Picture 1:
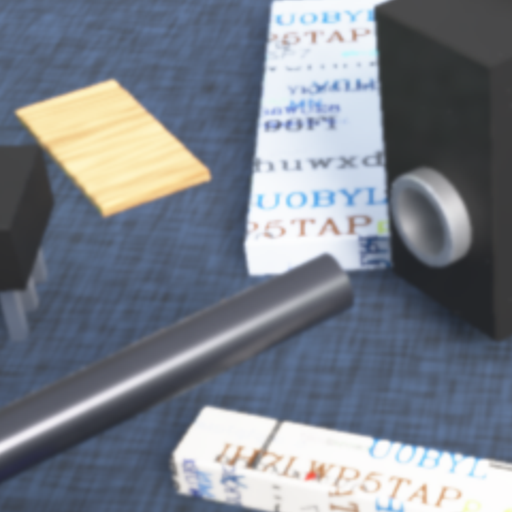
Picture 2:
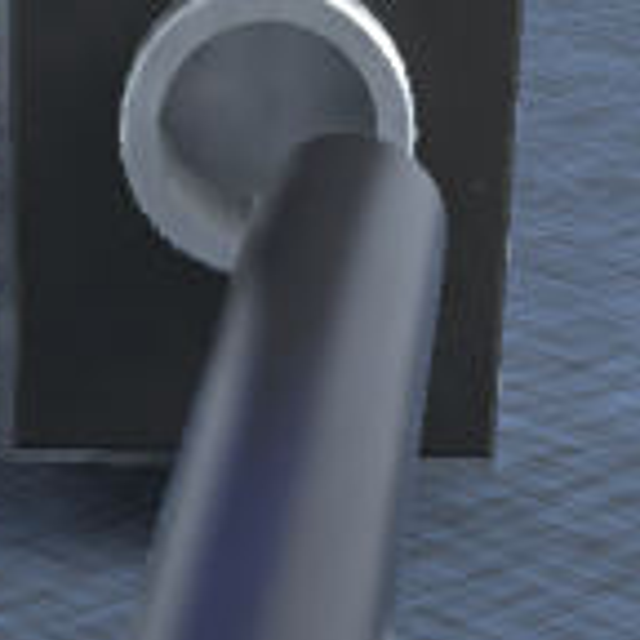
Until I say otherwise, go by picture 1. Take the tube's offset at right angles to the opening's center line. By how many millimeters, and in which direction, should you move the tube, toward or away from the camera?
3.6 mm away from the camera
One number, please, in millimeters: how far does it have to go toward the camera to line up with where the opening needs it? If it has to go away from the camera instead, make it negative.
-3.6 mm
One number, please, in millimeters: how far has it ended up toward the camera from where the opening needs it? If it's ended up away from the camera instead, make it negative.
+3.6 mm
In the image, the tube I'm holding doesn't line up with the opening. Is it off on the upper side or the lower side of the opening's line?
lower
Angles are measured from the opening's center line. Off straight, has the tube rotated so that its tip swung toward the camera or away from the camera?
Toward the camera
